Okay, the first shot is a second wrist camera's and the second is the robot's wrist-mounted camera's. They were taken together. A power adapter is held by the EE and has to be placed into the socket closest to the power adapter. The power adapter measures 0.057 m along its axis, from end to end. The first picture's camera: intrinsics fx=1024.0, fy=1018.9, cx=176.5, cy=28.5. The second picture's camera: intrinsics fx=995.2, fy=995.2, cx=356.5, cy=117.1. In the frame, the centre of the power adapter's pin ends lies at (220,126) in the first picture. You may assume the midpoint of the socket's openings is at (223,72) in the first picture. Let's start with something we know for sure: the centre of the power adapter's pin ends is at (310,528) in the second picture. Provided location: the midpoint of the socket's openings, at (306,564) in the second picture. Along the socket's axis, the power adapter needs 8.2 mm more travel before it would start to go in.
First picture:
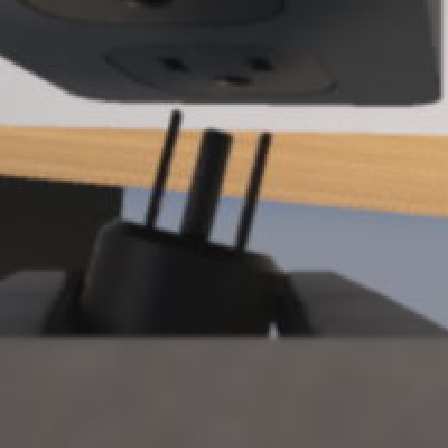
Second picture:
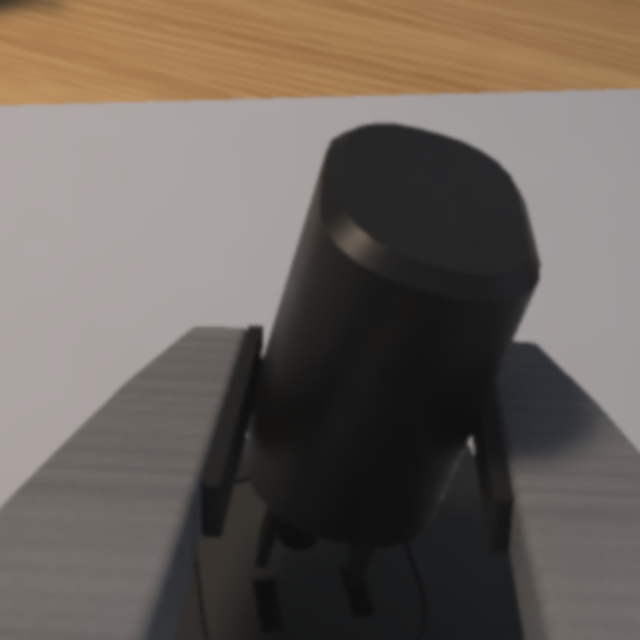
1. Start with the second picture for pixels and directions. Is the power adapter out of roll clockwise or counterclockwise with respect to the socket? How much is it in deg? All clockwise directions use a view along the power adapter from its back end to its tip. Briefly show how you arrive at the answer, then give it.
Across its tip, its midline runs from (260,517) to (358,539)
Matched to the socket, that would run from (261,529) to (357,528)
So it's rolled about 16° clockwise
=> clockwise, 16°

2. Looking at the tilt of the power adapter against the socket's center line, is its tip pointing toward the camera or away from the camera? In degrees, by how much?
toward, 3°

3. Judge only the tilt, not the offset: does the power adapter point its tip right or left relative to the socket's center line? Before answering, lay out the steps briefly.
Tip at (310,528)
50 mm back along its center line: (416,239)
If it were straight, that would be at (341,239)
The difference has a component of 74.7 px right
At about 8.53 px/mm, that's 74.7 / 8.53 = 8.8 mm
Its back end leans asin(8.8 / 50) = 10° that way, so its tip points left
=> left

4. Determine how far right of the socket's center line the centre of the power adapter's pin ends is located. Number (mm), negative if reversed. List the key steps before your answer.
Tip at (310,528), socket at (306,564)
Gap along the axis ≈ 8.2 mm
Pushed straight in, it lands at (306,567)
Its miss has a component of 0.1 px left
Scale that way ≈ 6.93 px/mm
Offset = 0.1 / 6.93 = 0.0 mm
=> 0.0
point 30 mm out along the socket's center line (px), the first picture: (211,280)
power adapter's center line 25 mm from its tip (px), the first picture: (179,298)
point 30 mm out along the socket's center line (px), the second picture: (322,413)
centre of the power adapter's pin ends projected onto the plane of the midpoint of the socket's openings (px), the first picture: (223,72)

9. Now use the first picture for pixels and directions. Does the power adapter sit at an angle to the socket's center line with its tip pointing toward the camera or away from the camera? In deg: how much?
toward, 3°

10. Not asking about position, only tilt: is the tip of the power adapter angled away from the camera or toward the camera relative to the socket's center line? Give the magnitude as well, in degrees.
toward, 3°

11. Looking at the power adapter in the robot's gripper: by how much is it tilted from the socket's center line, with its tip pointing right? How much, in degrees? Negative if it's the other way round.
+10

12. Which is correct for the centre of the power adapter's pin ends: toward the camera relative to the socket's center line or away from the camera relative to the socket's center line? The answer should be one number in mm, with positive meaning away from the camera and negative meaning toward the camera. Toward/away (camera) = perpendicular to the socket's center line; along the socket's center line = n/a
-0.4
